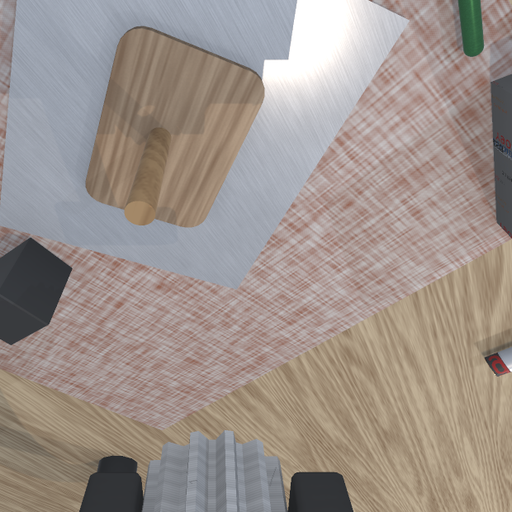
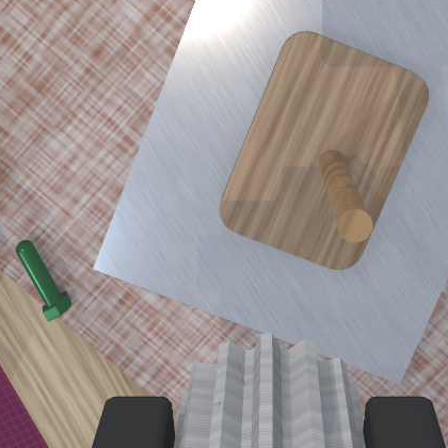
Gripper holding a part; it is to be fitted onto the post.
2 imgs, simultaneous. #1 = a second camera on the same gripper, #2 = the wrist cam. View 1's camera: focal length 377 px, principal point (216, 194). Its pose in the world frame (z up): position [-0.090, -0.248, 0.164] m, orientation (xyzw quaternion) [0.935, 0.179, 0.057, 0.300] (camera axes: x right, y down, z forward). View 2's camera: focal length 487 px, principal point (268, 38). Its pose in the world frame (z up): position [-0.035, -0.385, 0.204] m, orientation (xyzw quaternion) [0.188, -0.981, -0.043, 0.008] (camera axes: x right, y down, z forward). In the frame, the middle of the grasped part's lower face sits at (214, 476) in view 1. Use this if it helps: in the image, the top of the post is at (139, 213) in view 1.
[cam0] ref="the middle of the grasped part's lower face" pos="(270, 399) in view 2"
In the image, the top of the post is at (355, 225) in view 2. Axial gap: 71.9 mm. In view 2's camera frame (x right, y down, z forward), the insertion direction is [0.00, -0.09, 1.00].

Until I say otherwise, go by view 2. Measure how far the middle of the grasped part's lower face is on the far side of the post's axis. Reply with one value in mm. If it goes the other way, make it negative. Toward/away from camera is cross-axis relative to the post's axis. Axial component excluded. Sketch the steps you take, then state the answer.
View 2: leading end at (270, 399), post at (355, 225)
View 1: leading end at (214, 476), post at (139, 213)
Let g be the gap along the axis, d the offset away from view 2's camera, and s the offset to the right in view 2
s ≈ -23.4 mm
In view 2 it looks 18.6 mm out along the axis: 0.46 g + 0.87 d + 0.14 s = 18.6
In view 1 it looks 45.9 mm out along the axis: 0.64 g - 0.67 d + 0.38 s = 45.9
Solving: g = 72.1 mm, d = -13.0 mm
Final answer: -13.0
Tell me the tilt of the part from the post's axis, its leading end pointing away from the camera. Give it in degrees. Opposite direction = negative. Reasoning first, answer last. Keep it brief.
If it were straight, the part would be seen about 42° from end-on
It's seen about 55° from end-on
Its tail end leans 55 - 42 = 13° away from the camera, so its leading end points toward the camera
Final answer: -13
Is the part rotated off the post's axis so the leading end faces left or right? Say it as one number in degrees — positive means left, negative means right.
-3
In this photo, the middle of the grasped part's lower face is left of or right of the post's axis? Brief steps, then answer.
Leading end at (270, 399), post at (355, 225)
Gap along the axis ≈ 71.9 mm
Pushed straight on, it lands at (269, 199)
Its miss has a component of 78.5 px left
Scale that way ≈ 3.36 px/mm
Offset = 78.5 / 3.36 = 23.4 mm
Final answer: left
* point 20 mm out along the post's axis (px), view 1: (128, 255)
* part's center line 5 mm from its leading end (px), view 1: (214, 506)
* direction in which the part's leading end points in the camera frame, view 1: [0.00, -0.37, 0.93]
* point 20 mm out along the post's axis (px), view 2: (368, 262)
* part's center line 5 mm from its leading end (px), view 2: (270, 435)
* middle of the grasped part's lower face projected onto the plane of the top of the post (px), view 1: (215, 231)
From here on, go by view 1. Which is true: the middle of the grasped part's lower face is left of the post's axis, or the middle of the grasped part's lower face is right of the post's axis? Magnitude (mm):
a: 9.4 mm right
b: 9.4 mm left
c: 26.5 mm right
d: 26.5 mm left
c
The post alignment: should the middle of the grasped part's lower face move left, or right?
left
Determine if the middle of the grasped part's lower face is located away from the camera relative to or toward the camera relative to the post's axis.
away
